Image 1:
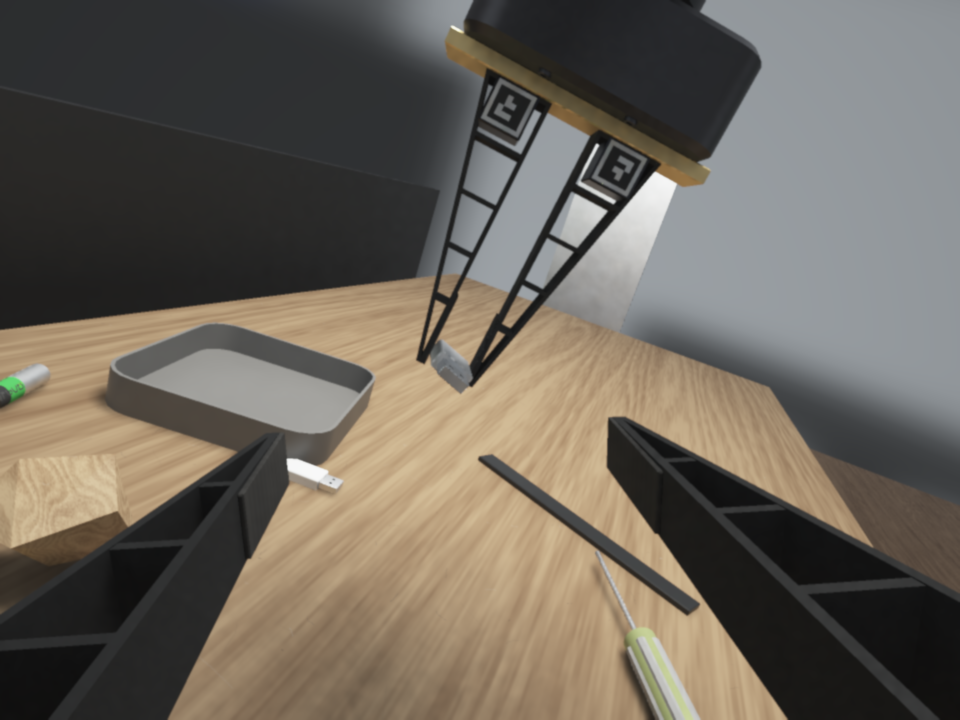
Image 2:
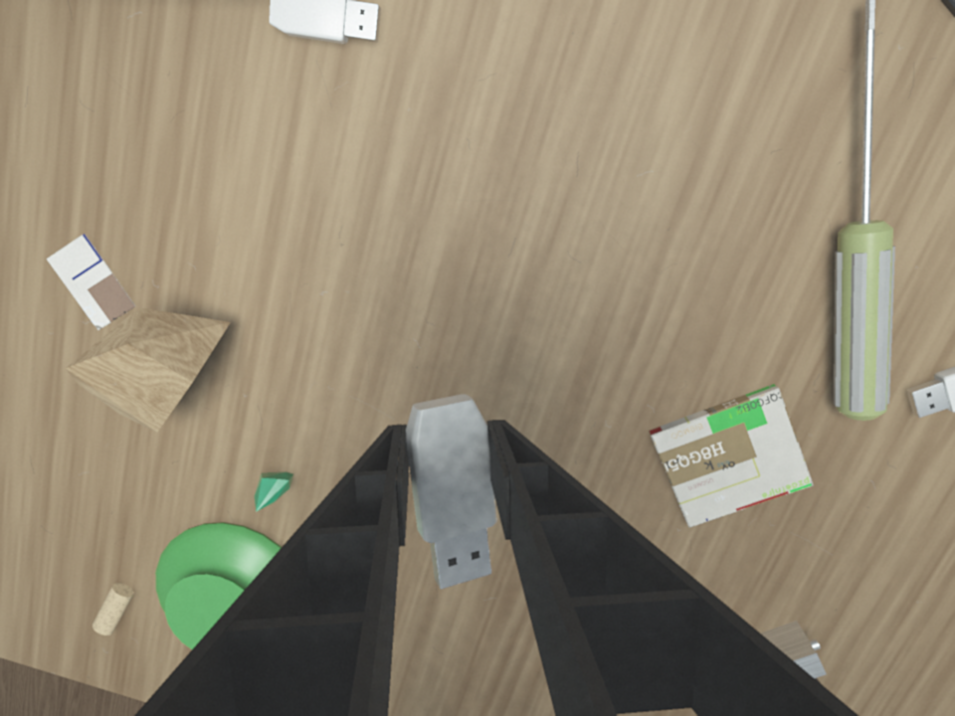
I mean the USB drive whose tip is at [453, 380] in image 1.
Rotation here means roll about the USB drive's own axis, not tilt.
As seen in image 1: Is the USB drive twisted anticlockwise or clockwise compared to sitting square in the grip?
Clockwise
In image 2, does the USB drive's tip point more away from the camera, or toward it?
Away
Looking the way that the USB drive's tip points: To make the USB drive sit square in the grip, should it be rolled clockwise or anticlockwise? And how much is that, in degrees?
16° clockwise
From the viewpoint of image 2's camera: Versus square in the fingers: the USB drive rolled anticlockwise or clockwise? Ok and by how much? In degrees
16° anticlockwise
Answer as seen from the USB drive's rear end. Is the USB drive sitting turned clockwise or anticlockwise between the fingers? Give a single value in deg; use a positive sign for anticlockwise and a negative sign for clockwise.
16
